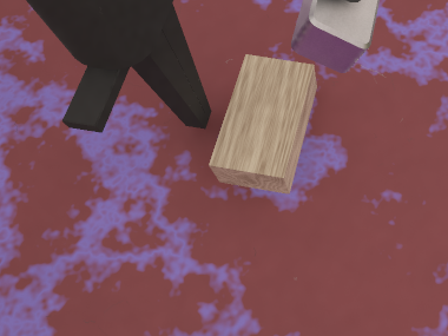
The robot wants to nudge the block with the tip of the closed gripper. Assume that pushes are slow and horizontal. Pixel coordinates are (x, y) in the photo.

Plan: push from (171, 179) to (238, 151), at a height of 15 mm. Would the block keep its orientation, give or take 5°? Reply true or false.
false
